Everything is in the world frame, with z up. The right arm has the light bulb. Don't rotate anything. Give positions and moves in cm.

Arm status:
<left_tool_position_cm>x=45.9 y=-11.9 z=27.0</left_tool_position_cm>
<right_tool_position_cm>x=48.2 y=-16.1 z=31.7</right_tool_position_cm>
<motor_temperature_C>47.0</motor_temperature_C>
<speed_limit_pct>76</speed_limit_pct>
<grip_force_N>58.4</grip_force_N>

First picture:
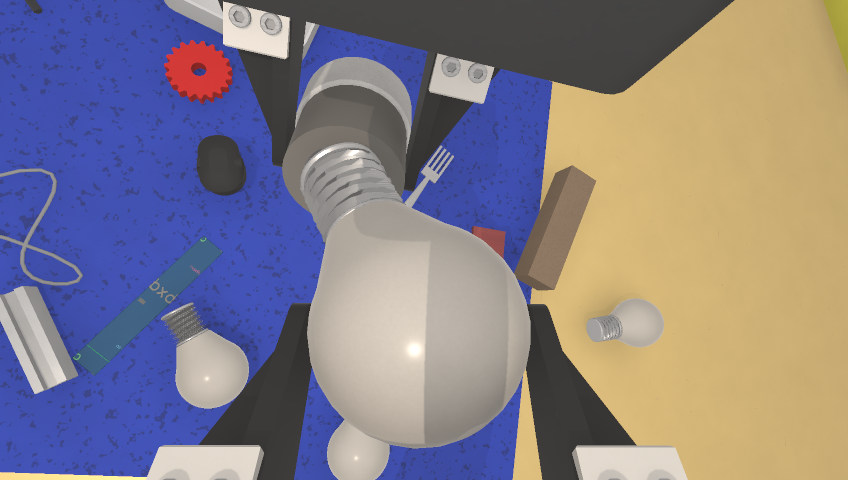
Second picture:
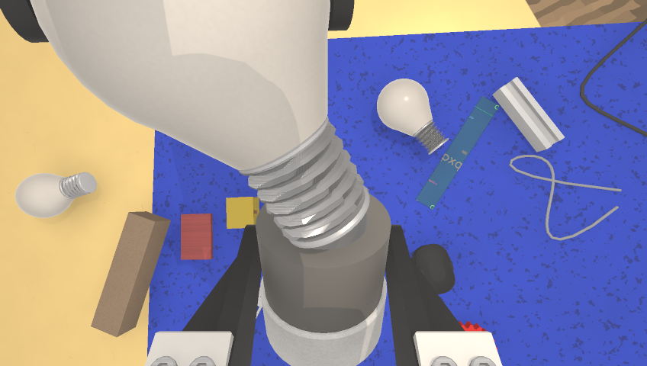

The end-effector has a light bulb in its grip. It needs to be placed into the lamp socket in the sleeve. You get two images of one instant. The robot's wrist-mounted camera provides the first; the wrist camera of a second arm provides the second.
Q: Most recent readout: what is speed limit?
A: 76%
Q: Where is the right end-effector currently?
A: x=48.2 y=-16.1 z=31.7
